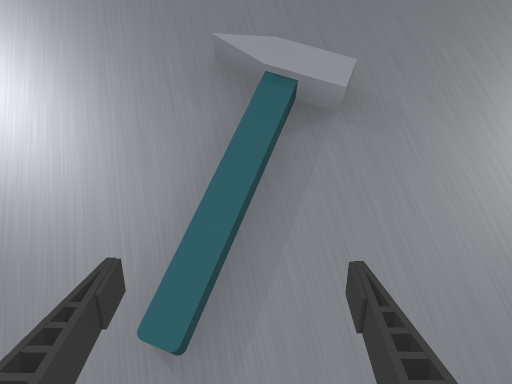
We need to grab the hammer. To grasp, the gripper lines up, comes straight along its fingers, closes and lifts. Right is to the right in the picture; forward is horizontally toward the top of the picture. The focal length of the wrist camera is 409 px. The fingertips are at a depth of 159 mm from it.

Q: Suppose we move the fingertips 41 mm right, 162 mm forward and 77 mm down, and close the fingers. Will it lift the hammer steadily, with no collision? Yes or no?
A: No

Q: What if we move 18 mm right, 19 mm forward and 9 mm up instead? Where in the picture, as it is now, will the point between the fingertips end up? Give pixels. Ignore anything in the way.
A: (280, 221)

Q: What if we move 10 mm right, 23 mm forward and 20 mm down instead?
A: (259, 237)

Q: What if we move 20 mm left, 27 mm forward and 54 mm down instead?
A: (204, 252)

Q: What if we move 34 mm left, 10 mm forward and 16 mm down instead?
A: (158, 263)
